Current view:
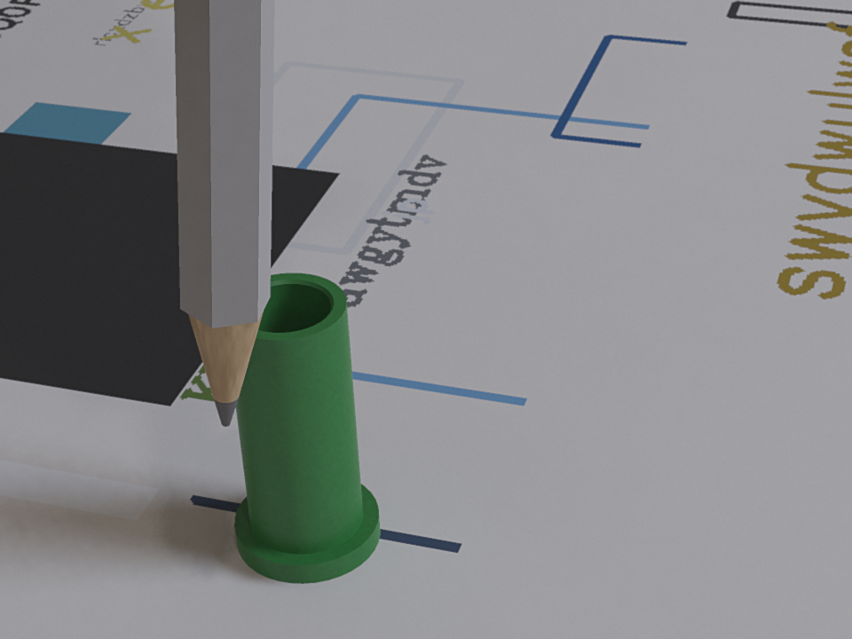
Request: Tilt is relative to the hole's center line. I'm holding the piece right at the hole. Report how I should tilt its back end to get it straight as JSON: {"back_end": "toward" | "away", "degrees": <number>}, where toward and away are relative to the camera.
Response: {"back_end": "away", "degrees": 2.2}

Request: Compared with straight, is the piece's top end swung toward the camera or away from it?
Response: The top end is swung toward the camera.

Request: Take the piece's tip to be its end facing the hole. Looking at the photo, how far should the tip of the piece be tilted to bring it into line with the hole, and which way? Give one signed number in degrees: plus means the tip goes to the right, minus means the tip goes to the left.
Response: 5.7°

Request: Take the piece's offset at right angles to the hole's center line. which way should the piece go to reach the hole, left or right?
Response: right

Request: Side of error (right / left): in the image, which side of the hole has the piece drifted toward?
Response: Left

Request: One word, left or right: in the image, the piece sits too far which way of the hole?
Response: left

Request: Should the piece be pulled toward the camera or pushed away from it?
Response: pushed

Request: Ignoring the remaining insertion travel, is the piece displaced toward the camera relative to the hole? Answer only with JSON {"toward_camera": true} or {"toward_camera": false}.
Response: {"toward_camera": true}

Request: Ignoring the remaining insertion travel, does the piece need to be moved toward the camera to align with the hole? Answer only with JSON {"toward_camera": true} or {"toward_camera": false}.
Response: {"toward_camera": false}
